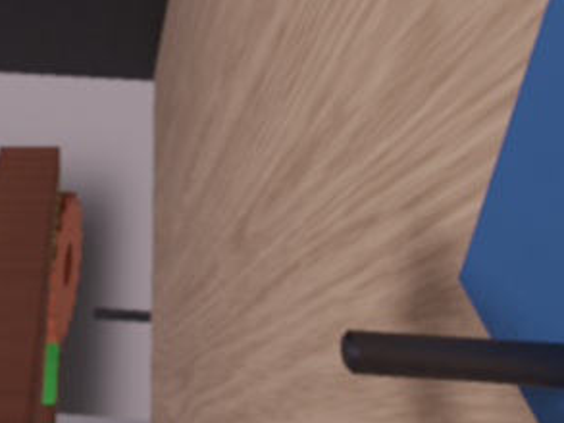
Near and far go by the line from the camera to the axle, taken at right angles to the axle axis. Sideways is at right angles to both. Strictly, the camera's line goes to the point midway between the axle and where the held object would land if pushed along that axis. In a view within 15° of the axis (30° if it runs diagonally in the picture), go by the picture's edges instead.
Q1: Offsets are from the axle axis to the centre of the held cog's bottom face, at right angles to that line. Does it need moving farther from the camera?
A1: No.
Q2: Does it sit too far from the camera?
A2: Yes.
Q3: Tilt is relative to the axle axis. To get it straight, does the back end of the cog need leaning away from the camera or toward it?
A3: Toward the camera
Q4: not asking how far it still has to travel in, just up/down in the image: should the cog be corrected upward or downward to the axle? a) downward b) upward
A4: a
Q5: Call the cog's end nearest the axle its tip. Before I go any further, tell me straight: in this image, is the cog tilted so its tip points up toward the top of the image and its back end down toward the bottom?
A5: No
